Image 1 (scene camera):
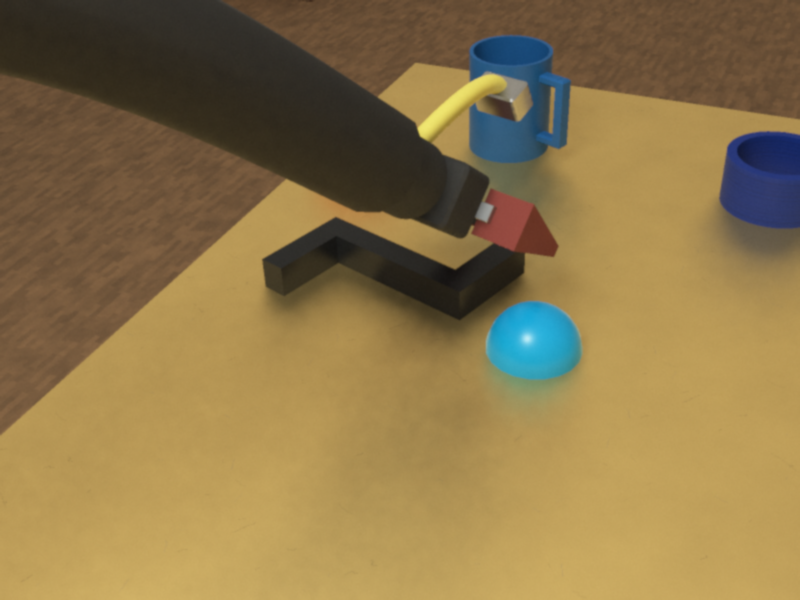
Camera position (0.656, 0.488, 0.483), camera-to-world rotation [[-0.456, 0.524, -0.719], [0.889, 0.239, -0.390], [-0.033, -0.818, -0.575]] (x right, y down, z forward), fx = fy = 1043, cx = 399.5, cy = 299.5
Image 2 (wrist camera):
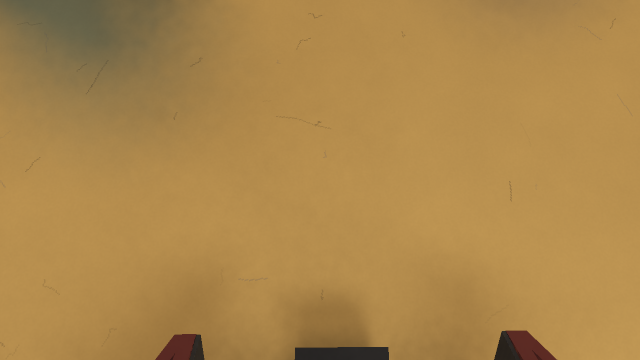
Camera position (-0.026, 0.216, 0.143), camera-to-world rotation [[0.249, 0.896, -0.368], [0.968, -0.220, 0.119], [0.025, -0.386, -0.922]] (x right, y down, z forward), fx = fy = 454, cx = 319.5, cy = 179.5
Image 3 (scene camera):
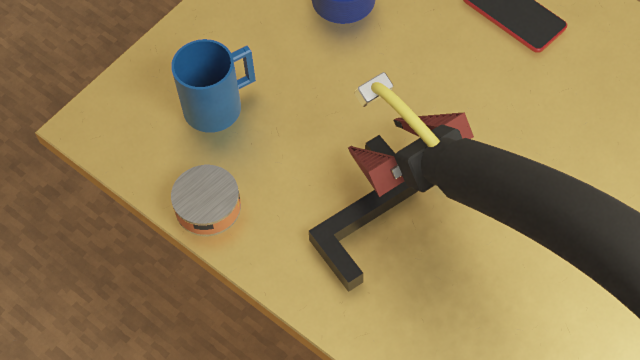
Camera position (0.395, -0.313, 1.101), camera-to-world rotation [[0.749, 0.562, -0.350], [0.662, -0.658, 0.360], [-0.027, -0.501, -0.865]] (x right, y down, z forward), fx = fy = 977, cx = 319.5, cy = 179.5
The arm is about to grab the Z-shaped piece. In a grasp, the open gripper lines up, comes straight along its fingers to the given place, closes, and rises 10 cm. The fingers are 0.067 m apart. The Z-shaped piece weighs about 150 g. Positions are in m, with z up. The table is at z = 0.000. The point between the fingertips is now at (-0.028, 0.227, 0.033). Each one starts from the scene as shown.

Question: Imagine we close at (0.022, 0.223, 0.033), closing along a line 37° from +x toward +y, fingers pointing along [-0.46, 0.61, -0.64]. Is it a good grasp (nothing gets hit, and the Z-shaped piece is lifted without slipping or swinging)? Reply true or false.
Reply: false

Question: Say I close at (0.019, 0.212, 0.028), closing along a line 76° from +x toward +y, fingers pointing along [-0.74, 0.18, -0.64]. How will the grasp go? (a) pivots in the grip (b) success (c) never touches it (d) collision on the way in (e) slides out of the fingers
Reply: b

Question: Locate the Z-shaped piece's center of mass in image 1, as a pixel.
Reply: (394, 266)

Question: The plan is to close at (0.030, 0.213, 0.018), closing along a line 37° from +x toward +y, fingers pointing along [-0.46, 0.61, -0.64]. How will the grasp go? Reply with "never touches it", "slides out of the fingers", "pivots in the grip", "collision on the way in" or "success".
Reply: pivots in the grip

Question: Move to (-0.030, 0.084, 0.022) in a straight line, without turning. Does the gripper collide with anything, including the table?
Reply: Yes

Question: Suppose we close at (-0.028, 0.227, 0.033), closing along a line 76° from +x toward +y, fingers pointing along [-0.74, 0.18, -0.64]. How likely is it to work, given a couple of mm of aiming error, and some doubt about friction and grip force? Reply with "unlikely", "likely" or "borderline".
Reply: borderline
